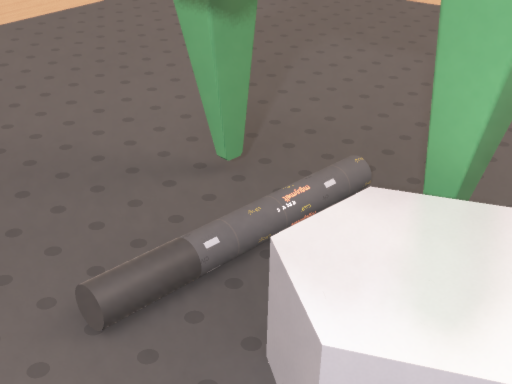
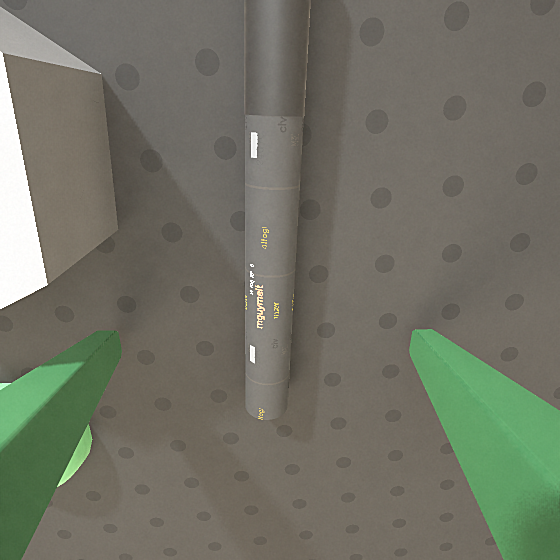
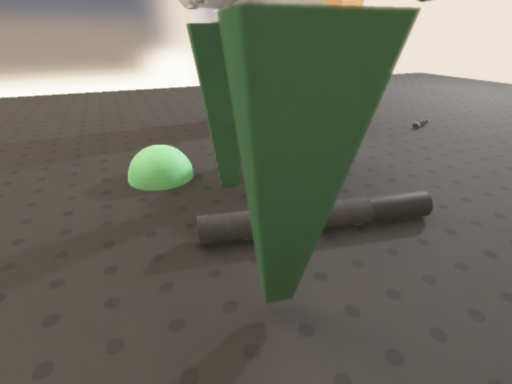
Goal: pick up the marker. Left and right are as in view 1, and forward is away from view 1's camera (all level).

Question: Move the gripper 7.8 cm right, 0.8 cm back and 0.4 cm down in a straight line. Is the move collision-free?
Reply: No
